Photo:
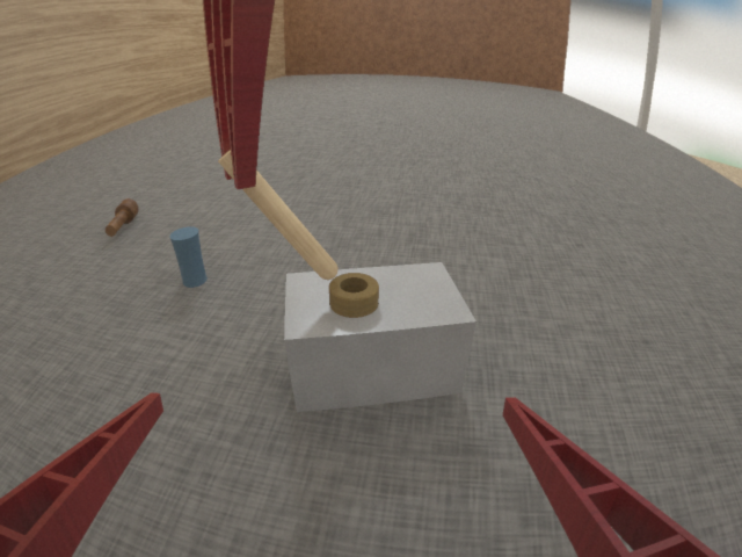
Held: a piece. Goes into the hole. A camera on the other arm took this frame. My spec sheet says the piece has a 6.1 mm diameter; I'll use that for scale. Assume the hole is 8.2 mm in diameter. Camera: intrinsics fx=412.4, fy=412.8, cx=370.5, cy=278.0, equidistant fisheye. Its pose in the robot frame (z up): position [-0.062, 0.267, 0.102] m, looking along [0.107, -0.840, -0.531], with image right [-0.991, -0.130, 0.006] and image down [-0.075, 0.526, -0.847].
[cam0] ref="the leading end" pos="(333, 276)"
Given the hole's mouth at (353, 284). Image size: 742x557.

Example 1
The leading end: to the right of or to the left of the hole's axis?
Left
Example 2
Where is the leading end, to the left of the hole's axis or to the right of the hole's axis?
Left
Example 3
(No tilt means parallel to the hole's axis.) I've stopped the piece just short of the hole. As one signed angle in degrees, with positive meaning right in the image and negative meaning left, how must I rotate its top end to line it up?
34°
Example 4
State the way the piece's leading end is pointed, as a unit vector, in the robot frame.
[-0.54, -0.15, -0.83]
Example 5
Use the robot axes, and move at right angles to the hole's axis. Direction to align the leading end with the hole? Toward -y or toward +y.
+y
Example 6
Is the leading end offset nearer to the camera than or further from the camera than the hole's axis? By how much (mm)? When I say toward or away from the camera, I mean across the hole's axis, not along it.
Further, 3.0 mm
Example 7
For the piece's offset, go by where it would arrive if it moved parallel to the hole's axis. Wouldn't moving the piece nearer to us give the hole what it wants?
Yes
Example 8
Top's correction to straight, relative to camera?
3° away from the camera.
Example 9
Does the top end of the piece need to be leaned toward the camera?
No
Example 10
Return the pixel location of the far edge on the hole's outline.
(353, 277)
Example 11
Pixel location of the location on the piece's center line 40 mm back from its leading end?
(243, 172)
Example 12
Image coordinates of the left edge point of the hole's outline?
(339, 285)
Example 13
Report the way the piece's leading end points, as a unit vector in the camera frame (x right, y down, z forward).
[0.55, 0.66, 0.51]
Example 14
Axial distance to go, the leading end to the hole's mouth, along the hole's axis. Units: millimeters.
1.3 mm
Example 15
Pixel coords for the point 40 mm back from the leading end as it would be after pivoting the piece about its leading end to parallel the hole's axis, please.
(328, 141)
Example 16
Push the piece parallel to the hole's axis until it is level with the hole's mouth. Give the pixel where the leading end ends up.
(333, 280)
